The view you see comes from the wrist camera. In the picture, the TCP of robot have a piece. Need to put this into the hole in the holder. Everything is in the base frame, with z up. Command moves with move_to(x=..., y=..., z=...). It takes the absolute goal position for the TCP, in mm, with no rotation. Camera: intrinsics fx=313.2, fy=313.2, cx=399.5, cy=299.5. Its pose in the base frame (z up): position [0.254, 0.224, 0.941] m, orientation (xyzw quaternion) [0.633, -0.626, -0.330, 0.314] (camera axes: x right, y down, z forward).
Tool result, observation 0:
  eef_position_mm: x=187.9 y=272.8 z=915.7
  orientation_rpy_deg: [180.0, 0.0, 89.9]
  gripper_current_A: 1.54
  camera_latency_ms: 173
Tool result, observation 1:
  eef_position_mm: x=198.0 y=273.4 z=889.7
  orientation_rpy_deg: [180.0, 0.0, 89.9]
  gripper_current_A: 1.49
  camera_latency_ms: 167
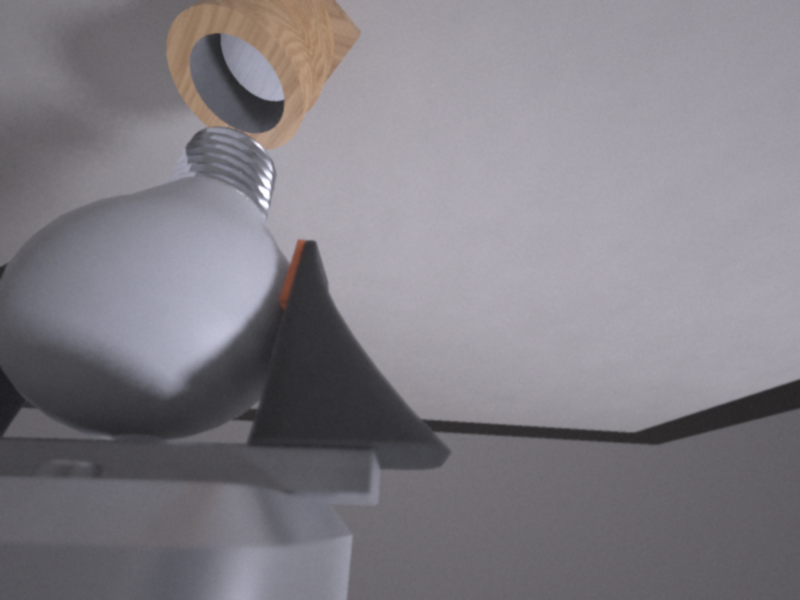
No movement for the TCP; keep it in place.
move_to(x=198.0, y=273.4, z=889.7)
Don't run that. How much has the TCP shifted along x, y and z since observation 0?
x=10.1 y=0.6 z=-26.0
